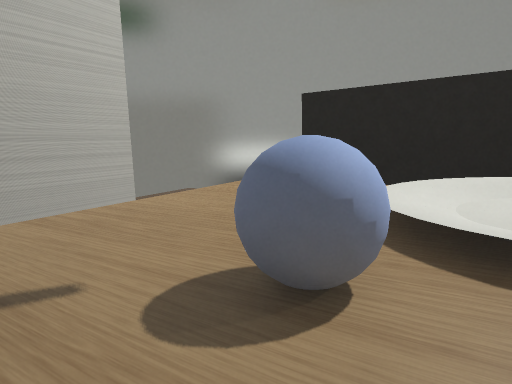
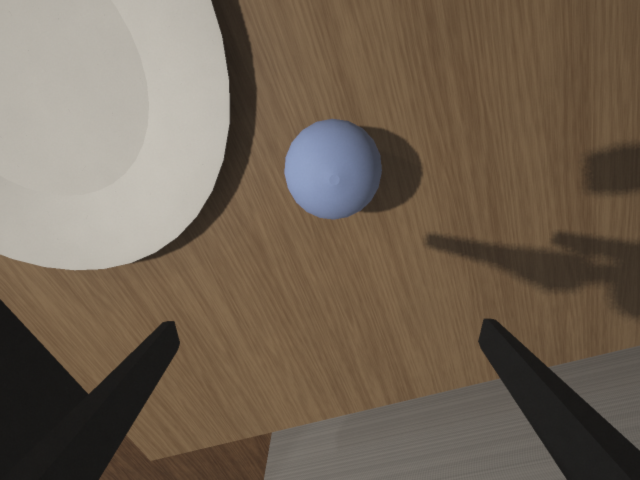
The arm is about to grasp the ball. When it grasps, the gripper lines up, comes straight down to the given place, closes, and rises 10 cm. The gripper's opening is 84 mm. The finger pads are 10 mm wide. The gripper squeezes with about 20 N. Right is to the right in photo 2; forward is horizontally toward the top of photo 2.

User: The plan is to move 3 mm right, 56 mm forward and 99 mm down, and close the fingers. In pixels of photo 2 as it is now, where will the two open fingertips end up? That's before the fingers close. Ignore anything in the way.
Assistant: (253, 119) and (413, 115)

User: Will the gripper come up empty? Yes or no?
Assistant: Yes

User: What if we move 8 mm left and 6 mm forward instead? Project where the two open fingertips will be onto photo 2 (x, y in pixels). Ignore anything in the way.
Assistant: (143, 313) and (455, 311)

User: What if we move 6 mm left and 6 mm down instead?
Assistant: (166, 318) and (448, 316)

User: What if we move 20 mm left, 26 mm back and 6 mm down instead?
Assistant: (143, 379) and (394, 378)

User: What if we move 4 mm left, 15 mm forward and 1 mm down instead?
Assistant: (152, 284) and (476, 281)

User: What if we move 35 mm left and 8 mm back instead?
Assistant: (64, 353) and (352, 351)

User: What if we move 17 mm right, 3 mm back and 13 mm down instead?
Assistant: (250, 311) and (511, 309)

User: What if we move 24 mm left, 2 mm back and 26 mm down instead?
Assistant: (147, 288) and (375, 286)

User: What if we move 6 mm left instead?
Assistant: (155, 331) and (458, 329)
